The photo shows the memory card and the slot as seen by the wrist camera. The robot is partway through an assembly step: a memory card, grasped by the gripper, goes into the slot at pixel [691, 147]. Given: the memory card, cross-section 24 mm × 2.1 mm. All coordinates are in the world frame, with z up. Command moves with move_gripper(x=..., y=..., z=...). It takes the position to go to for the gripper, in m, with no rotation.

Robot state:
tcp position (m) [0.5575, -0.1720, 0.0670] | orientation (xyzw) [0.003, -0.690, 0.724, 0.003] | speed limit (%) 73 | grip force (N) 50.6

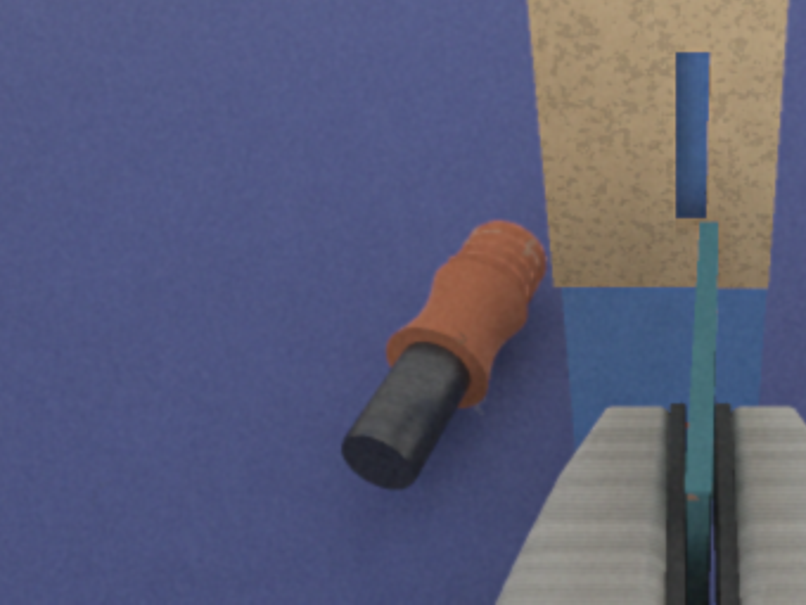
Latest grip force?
50.6 N
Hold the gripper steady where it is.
move_gripper(x=0.5575, y=-0.1720, z=0.0670)
